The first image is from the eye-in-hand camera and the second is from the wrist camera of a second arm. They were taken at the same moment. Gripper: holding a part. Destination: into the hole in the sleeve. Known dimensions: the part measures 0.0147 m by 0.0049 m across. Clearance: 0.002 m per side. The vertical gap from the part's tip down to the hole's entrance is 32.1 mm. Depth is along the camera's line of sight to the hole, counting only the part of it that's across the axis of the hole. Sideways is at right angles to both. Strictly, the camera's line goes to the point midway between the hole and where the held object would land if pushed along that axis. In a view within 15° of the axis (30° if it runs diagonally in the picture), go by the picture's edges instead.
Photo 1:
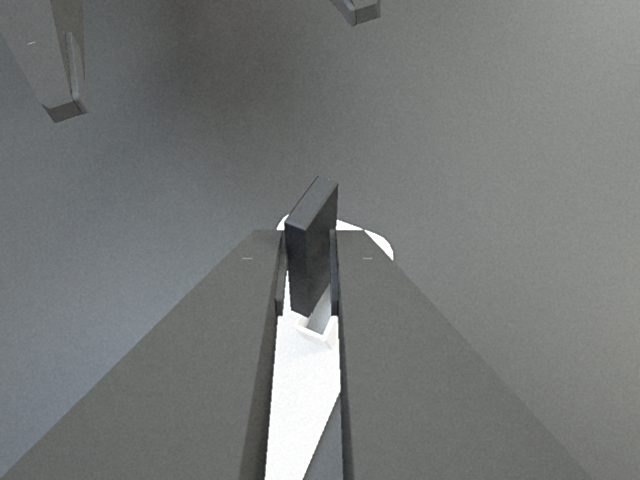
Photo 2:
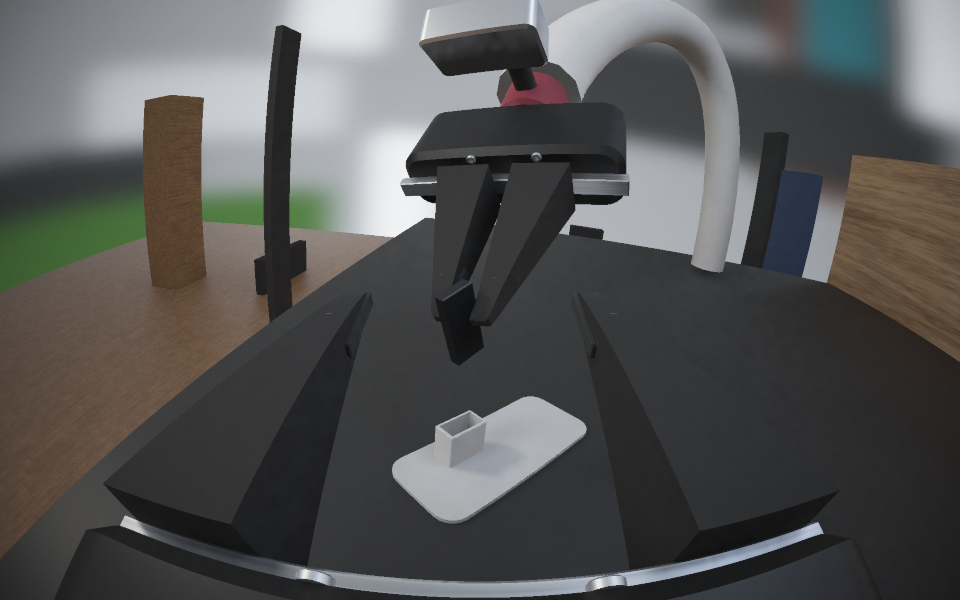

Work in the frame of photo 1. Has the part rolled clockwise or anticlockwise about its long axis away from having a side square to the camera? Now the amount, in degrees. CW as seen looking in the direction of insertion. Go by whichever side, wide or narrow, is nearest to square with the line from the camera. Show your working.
Across its tip, its midline runs from x=306, y=290 to x=320, y=296
Square to the camera, that would run from x=305, y=293 to x=321, y=292
So it's rolled about 28° clockwise
Answer: 28 degrees clockwise
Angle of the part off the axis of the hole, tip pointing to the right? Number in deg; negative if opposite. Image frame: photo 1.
-16
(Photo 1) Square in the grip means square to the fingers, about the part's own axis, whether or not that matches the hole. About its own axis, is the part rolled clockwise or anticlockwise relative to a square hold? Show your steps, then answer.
Across its tip, its midline runs from x=306, y=290 to x=320, y=296
Square in the fingers, that would run from x=305, y=293 to x=321, y=293
So it's rolled about 27° clockwise
Answer: Clockwise
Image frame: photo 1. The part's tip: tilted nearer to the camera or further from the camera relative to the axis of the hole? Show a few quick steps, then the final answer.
Tip at x=313, y=293
30 mm back along its center line: x=311, y=212
If it were straight, that would be at x=289, y=253
The difference has a component of 28.4 px further from the camera
At about 4.48 px/mm, that's 28.4 / 4.48 = 6.3 mm
Its tail end leans asin(6.3 / 30) = 12° that way, so its tip points nearer to the camera
Answer: Nearer
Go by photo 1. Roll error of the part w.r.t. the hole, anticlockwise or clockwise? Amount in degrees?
1 degree clockwise
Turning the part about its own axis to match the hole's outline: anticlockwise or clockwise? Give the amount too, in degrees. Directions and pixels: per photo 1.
1 degree anticlockwise
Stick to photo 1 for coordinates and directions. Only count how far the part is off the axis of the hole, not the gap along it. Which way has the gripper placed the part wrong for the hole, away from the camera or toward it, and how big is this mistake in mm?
Toward the camera, 6.0 mm.
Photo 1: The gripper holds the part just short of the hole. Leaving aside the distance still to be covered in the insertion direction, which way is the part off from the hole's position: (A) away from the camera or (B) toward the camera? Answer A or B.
B
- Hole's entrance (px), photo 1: x=322, y=302
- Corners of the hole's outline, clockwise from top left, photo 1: x=321, y=271, x=347, y=281, x=322, y=335, x=296, y=324
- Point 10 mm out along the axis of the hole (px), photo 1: x=317, y=294
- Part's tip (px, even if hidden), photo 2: x=467, y=354
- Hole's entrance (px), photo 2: x=461, y=423
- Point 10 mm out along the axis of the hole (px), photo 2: x=463, y=405
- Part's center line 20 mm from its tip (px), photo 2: x=459, y=317
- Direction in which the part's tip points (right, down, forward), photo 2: [0.14, 0.81, 0.56]
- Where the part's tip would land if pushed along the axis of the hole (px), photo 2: x=461, y=415
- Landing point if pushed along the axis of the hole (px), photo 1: x=329, y=320
